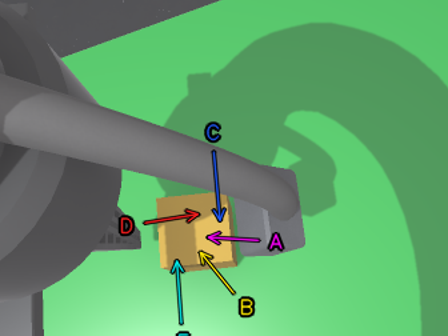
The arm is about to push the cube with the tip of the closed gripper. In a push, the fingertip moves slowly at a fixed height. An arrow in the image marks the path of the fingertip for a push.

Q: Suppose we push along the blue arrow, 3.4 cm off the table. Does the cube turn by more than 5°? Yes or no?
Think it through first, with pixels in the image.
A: The push goes from [213, 151] to [219, 220].
In the image, it goes mostly down.
The center of mass is at [199, 235].
The push's line passes right of the center of mass.
Pushing down, right of the center of mass, turns it clockwise.
Answer: Yes
